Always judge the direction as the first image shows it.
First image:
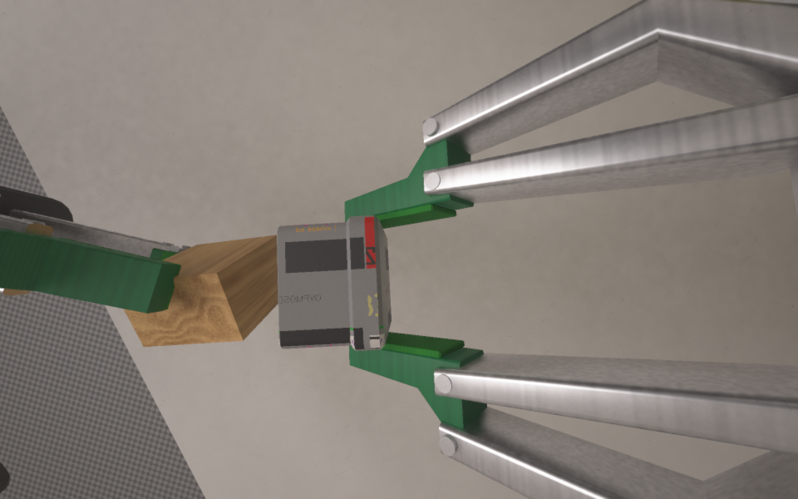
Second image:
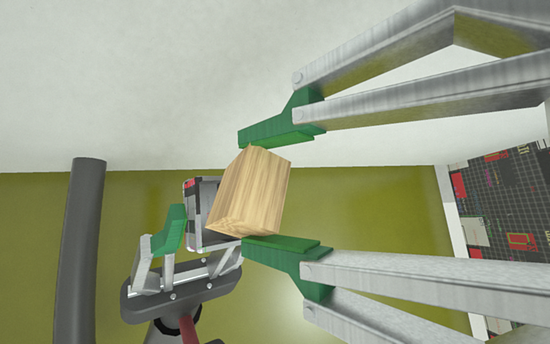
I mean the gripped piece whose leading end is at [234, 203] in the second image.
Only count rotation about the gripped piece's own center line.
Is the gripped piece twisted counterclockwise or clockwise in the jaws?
counterclockwise

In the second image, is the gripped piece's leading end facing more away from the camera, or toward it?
away

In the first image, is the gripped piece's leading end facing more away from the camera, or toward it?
toward

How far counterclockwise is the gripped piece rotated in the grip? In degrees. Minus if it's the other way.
24
